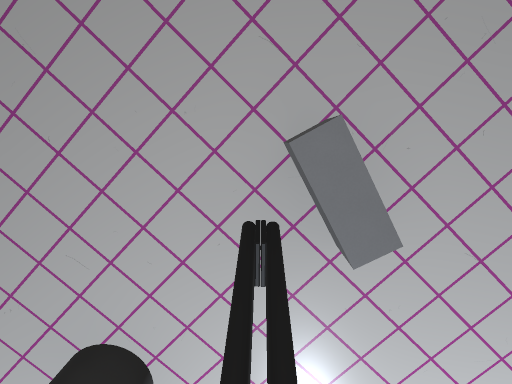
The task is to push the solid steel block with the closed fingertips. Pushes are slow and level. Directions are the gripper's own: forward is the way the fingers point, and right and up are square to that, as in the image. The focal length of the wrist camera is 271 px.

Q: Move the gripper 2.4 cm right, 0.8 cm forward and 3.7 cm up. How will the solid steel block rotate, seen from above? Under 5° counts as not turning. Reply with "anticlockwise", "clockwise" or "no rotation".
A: clockwise

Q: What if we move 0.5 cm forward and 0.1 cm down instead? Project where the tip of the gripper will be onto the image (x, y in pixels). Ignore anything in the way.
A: (260, 236)

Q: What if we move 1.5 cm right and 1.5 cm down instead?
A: (292, 268)
